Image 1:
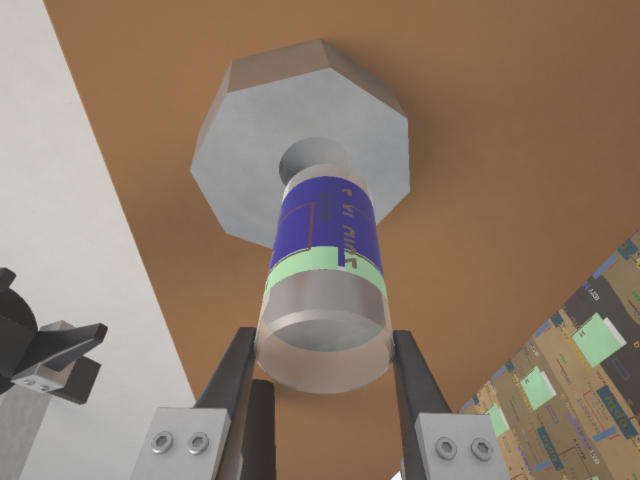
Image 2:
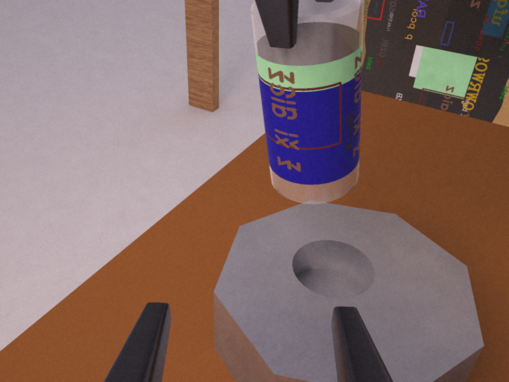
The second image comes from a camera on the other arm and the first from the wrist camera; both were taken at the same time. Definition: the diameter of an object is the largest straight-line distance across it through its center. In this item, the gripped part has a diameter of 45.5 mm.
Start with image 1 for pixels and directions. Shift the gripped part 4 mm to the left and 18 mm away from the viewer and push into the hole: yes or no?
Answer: No. Tilt the gripped part's back end 7 degrees to the right and 8 degrees away from the viewer, pivoting on its leading end. Then make that move, and push it straight in.
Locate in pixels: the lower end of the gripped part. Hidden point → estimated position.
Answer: [327, 202]
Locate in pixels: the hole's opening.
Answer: [315, 169]
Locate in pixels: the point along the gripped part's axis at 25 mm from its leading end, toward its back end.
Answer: [326, 231]
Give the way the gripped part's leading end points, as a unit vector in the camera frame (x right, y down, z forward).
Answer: [0.01, -0.63, 0.77]
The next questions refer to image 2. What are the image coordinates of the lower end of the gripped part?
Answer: [314, 177]
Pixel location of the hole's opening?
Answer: [333, 267]
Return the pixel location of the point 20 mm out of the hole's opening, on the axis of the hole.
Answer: [338, 241]
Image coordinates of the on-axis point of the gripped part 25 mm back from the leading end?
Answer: [312, 137]
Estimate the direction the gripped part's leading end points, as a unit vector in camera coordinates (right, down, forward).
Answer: [0.12, 0.77, 0.63]
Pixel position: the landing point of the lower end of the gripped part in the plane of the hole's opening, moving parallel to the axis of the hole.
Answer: [303, 256]
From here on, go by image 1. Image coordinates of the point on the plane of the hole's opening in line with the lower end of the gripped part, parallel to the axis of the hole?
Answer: [316, 144]
